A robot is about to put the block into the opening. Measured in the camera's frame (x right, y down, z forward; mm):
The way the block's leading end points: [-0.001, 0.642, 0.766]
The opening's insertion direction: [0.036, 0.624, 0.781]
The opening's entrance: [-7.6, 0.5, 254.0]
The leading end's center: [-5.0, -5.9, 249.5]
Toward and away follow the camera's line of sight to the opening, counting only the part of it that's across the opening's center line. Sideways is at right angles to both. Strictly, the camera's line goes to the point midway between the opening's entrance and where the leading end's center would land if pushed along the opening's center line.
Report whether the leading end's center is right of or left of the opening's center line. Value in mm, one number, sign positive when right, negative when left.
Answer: +3.1

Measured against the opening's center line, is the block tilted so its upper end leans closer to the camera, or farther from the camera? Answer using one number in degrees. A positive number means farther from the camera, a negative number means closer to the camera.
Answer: +1

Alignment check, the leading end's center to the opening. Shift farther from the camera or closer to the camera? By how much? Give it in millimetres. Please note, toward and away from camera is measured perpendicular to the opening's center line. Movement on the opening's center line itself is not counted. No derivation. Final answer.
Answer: 1.9 mm closer

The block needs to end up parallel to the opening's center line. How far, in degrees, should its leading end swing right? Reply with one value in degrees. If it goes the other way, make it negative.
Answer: +2
